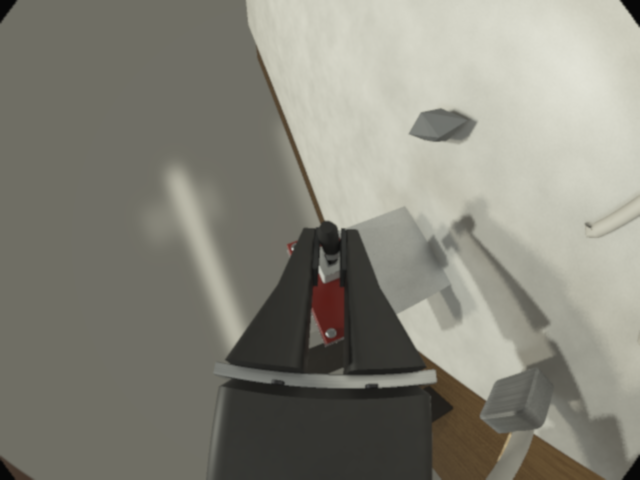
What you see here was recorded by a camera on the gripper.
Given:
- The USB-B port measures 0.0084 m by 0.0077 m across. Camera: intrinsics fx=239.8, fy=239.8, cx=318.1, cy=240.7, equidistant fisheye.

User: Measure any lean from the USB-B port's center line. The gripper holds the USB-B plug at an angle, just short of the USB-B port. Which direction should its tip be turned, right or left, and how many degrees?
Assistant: Left, 6 degrees
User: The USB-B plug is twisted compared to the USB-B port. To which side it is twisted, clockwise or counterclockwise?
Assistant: Clockwise
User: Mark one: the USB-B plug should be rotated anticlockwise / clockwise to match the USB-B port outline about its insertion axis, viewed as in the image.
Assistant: anticlockwise
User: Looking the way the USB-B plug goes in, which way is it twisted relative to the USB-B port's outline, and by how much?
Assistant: Clockwise, 25°
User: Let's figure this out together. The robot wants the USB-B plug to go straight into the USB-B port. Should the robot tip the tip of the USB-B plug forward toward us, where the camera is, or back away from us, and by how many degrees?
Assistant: Forward toward us, 3 degrees.
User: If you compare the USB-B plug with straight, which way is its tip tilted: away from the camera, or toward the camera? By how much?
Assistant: Away from the camera, 3 degrees
